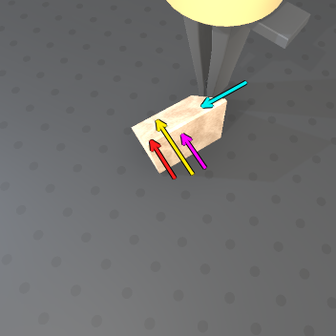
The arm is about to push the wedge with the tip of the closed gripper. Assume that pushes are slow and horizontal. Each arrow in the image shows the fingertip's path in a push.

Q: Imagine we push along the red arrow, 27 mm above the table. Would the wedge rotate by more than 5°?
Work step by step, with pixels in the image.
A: The push goes from (174, 177) to (151, 141).
In the image, it goes mostly up.
The center of mass is at (179, 129). Projected to the push's height, it's at (178, 122).
The push's line passes left of the center of mass.
Pushing up, left of the center of mass, turns it clockwise.
Answer: Yes.
